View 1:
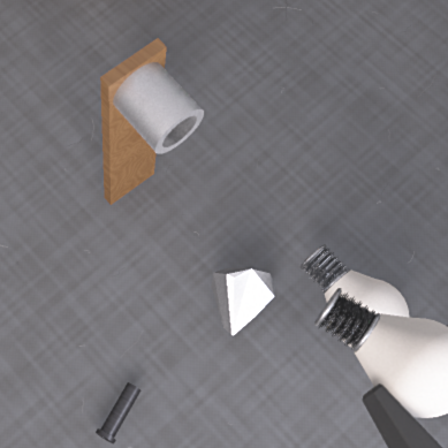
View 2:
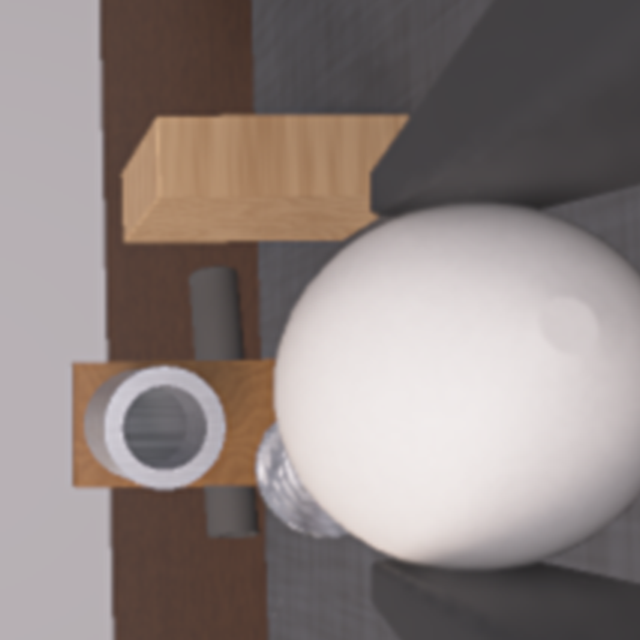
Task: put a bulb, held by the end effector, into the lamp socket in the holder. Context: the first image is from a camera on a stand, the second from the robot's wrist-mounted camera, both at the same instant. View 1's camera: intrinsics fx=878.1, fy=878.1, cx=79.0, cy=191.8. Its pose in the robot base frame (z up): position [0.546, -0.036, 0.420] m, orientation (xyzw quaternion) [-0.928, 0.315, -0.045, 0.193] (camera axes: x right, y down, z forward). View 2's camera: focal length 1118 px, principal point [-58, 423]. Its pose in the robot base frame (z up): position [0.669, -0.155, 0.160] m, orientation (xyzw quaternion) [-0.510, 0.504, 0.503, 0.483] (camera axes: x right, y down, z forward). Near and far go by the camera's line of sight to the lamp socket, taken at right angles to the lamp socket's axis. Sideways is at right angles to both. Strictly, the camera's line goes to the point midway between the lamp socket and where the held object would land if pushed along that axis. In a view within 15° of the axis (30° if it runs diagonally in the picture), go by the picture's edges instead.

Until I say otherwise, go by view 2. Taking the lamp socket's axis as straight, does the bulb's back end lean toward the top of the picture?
yes
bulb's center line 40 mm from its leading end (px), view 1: [426, 371]
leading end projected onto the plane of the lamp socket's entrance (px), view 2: [164, 443]
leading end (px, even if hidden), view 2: [318, 473]
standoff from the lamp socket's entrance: 86.5 mm
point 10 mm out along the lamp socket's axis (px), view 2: [176, 429]
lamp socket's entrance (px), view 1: [179, 131]
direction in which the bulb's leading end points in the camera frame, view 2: [-0.04, 0.26, 0.97]
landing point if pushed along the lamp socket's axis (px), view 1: [173, 136]
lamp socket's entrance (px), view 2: [164, 427]

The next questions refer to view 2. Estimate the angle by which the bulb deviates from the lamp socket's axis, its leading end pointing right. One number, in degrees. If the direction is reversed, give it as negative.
-1
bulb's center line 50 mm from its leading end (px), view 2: [536, 344]
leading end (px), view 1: [326, 305]
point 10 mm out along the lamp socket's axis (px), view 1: [196, 149]

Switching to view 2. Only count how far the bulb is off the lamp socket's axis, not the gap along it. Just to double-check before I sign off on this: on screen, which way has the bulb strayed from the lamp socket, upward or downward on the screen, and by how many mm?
Downward, 3.3 mm

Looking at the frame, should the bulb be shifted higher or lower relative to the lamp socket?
Higher

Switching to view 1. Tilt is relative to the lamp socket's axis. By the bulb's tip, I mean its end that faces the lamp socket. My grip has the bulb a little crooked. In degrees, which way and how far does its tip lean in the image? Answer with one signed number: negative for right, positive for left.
15°

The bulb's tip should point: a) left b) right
b

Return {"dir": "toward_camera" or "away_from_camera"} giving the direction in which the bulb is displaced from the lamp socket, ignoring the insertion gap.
{"dir": "toward_camera"}

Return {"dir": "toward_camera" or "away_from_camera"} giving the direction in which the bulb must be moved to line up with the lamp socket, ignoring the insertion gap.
{"dir": "away_from_camera"}
